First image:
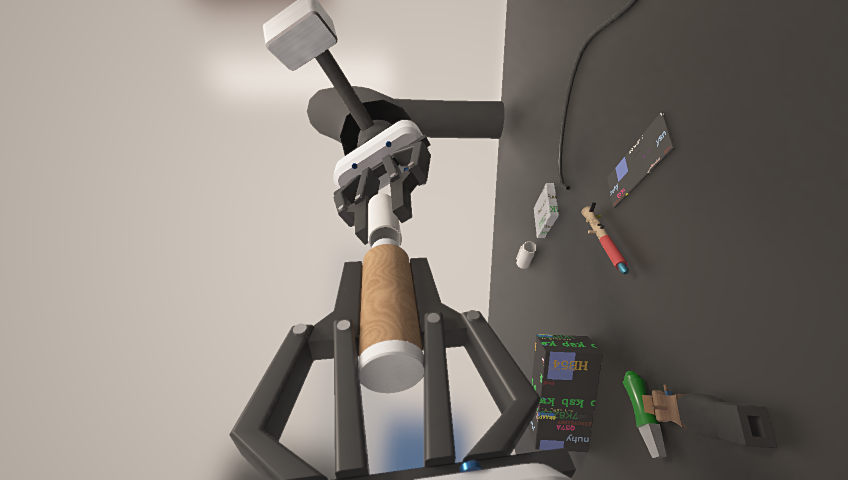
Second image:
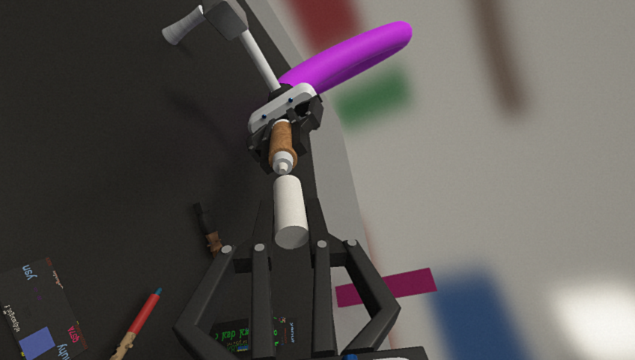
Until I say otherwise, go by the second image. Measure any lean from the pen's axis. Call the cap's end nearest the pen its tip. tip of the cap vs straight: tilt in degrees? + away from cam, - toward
-3°
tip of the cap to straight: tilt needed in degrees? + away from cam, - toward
+3°
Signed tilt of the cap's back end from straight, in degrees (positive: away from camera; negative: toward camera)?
+3°
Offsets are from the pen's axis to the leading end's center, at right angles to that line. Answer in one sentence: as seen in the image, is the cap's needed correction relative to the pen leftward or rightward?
Its needed correction is leftward.
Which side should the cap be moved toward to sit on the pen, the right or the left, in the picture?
left
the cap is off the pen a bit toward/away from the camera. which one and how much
away, 5.0 mm
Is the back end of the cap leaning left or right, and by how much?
Right, 3°
